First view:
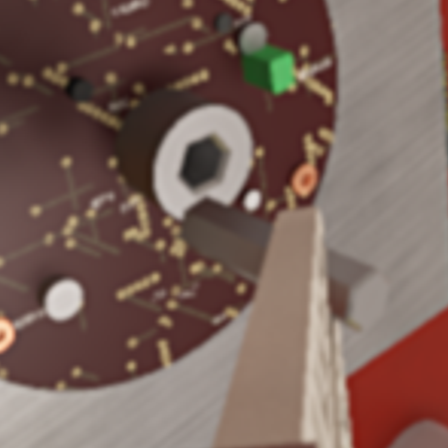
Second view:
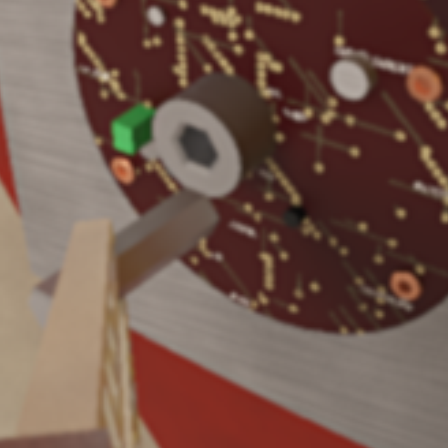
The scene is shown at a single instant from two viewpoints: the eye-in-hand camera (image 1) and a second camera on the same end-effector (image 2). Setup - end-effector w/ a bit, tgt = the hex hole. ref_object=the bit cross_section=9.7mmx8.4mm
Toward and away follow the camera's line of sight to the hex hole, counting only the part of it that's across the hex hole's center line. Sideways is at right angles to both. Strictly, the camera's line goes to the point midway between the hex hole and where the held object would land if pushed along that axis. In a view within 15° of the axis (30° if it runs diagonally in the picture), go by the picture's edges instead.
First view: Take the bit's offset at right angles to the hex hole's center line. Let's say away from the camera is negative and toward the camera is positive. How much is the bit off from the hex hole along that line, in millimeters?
+8.3 mm
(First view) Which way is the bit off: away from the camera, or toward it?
toward
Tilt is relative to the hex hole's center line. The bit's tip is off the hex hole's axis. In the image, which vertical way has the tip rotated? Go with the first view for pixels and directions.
Down
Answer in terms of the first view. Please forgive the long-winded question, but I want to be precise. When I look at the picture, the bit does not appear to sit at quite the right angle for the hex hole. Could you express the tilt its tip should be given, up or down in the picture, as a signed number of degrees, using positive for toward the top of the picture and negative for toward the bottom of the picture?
+3°
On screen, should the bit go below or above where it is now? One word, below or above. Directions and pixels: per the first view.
above
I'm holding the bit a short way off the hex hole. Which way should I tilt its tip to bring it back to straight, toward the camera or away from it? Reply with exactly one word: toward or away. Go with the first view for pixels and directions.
away
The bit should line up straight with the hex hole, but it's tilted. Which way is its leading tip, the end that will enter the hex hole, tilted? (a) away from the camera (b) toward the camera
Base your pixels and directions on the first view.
b
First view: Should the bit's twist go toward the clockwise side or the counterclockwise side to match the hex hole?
clockwise
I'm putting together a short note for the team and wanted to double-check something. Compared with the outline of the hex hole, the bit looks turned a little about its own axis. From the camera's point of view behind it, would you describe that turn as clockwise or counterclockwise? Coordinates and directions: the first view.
Counterclockwise
